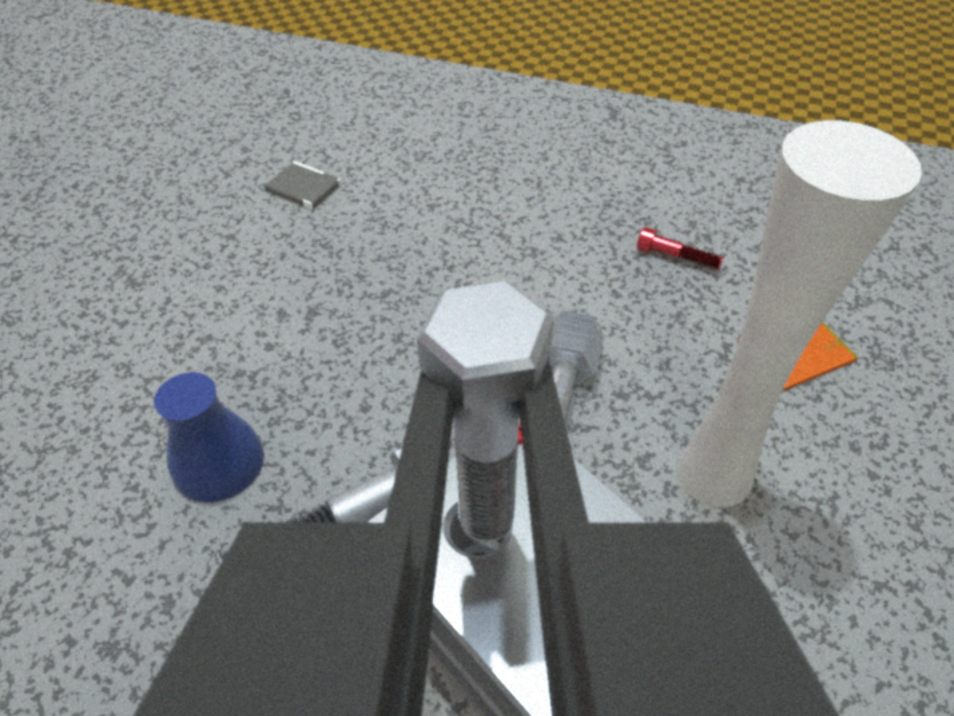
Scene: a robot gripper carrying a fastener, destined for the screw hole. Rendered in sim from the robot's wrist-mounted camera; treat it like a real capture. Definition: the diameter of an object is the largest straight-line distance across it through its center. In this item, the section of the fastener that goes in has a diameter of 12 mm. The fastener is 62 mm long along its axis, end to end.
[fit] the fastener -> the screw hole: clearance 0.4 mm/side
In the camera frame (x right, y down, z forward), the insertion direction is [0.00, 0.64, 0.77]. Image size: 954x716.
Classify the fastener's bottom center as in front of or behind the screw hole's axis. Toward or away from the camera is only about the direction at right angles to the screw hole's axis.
in front
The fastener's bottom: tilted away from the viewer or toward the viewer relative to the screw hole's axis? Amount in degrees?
0.0°
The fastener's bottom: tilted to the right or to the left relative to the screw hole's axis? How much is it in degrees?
0.1° right
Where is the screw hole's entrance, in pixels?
(477, 526)
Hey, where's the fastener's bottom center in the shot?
(486, 518)
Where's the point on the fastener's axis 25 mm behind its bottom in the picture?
(486, 454)
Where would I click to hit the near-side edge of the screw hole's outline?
(478, 552)
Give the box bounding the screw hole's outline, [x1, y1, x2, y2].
[449, 501, 506, 552]
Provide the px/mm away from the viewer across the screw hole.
4.0
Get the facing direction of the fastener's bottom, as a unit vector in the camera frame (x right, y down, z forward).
[0.00, 0.64, 0.77]
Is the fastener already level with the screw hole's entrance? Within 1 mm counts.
no
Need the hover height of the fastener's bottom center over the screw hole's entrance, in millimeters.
8.9
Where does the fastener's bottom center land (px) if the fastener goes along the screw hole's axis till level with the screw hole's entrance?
(486, 537)
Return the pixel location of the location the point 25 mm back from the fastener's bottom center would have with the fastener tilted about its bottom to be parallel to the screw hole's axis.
(486, 454)
